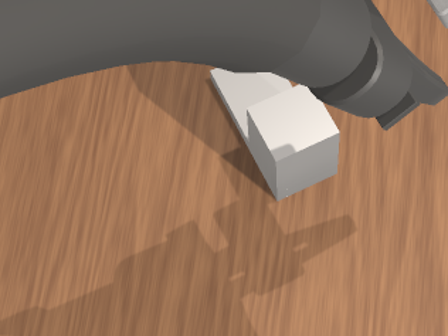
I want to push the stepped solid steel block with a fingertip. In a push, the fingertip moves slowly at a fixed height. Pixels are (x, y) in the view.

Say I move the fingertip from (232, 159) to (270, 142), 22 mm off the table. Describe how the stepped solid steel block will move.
It slides along with almost no turn.

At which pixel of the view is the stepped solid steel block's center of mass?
(285, 131)
